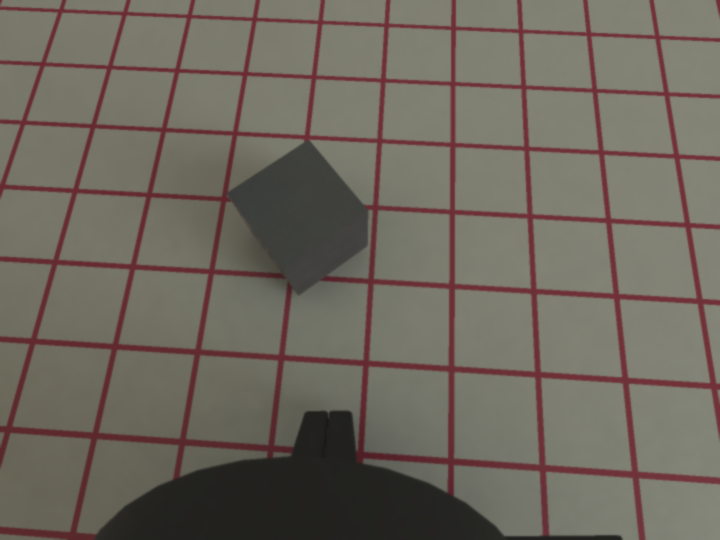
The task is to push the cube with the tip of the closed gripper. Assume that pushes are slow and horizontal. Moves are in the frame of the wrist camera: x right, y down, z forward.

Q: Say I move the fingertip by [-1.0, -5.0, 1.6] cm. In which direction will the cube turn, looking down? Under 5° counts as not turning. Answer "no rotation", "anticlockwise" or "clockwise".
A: clockwise
